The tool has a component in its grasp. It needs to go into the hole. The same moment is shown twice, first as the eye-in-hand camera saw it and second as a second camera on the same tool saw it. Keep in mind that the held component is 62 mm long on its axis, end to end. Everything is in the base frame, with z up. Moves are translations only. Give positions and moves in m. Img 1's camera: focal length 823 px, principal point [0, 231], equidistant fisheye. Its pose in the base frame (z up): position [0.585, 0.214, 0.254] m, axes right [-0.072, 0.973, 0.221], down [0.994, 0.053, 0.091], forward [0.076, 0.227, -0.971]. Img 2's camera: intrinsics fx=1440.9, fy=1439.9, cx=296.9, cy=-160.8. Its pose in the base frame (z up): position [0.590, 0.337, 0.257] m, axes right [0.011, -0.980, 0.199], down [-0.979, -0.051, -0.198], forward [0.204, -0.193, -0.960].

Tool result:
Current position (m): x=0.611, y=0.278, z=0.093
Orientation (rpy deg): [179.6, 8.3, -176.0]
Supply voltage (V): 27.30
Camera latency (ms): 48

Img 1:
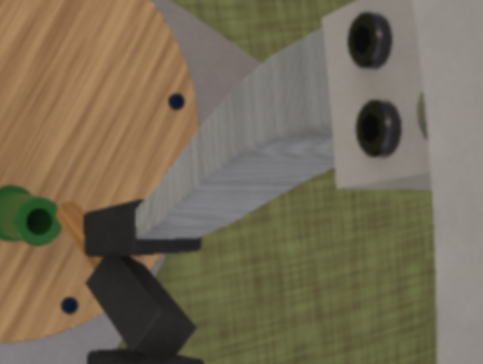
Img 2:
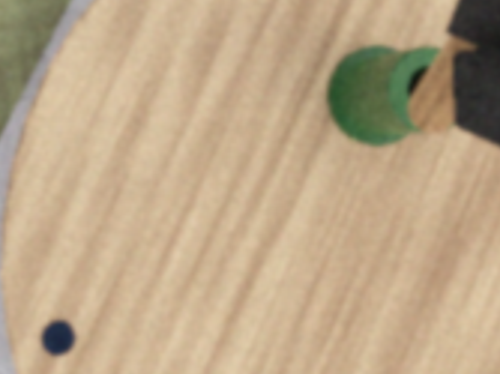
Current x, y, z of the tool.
x=0.611, y=0.278, z=0.093
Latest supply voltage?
27.30 V
